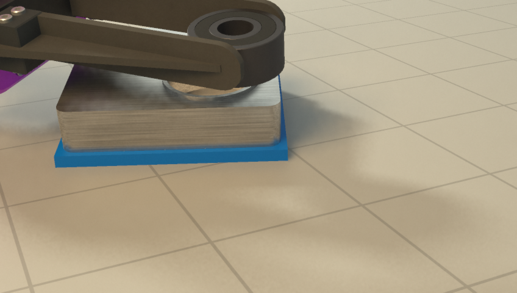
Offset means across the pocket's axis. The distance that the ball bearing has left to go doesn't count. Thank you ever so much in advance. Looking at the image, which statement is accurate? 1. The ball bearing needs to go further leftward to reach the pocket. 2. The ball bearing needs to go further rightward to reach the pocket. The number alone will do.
1

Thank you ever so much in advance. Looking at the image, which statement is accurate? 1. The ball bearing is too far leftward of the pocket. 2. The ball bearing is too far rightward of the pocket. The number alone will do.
2

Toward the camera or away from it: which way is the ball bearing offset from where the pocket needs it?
Toward

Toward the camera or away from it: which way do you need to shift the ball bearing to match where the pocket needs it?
Away

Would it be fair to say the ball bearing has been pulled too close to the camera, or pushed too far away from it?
pulled

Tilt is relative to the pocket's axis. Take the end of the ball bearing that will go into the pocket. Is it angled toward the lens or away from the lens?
Away from the lens
